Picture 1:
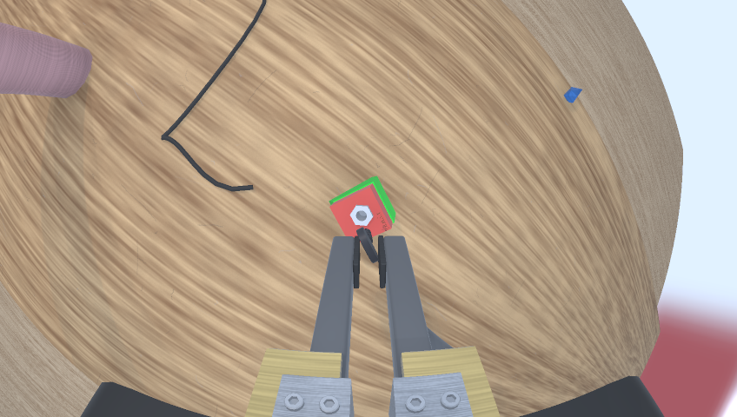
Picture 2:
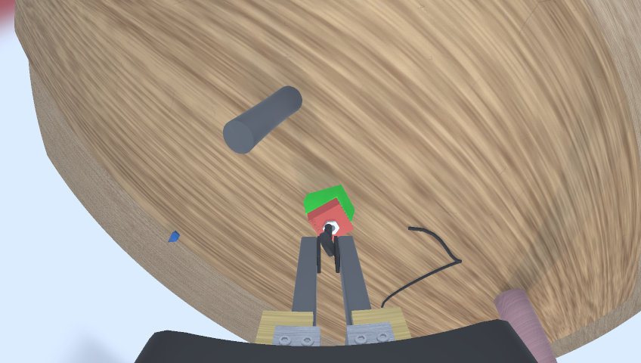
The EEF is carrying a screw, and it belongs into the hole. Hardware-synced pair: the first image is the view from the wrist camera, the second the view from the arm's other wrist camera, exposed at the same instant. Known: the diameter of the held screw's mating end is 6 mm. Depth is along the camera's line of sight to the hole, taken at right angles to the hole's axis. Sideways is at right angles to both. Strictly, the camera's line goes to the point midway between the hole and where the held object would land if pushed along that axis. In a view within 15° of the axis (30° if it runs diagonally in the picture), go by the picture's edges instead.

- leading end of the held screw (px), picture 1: (365, 233)
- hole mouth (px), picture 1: (361, 215)
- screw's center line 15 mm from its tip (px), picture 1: (367, 241)
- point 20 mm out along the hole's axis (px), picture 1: (355, 227)
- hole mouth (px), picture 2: (331, 228)
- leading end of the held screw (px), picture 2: (328, 226)
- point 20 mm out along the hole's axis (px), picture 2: (336, 243)
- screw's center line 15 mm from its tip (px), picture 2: (328, 239)
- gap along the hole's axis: 9 mm
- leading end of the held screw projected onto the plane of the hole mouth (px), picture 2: (326, 220)
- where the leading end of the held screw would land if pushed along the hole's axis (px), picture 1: (368, 228)
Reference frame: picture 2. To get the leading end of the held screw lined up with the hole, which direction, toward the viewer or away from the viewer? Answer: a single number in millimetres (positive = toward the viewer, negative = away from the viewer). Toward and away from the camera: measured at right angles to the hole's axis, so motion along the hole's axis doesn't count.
-8
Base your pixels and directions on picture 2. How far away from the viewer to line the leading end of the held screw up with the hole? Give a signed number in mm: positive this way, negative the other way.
8
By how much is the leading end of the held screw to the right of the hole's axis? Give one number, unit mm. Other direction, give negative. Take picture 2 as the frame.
-2
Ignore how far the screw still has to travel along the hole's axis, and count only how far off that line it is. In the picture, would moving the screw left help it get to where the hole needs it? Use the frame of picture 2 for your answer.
No
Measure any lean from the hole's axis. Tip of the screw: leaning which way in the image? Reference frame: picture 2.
Right
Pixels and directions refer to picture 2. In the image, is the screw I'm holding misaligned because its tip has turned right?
Yes
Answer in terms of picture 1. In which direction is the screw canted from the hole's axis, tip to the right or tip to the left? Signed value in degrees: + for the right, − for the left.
-8.5
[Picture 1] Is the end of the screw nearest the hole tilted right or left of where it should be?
left
